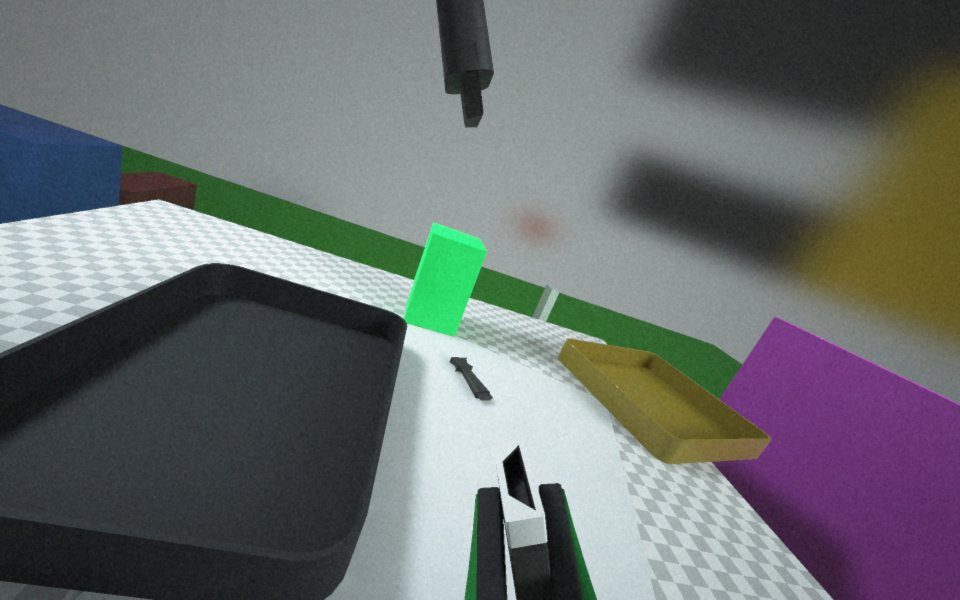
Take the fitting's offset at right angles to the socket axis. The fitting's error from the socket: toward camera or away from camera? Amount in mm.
Toward camera, 0.7 mm.
